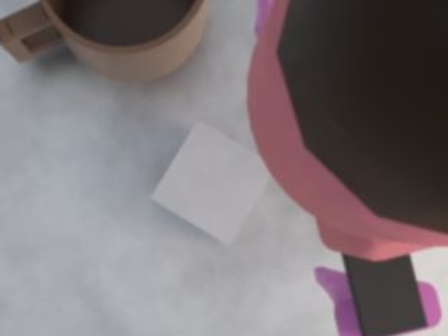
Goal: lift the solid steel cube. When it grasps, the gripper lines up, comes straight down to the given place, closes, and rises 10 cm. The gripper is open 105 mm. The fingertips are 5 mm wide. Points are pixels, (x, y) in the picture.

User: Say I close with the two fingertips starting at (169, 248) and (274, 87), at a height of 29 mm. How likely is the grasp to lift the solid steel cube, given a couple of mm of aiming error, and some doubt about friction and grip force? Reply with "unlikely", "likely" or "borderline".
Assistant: likely
